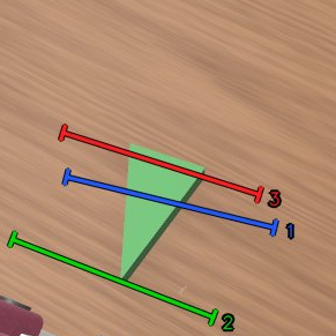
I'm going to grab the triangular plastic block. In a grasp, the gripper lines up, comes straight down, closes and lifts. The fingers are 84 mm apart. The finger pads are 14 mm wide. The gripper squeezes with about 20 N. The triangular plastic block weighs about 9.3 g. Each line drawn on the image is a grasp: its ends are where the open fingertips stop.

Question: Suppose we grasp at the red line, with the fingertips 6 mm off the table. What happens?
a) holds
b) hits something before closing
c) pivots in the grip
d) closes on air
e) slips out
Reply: a
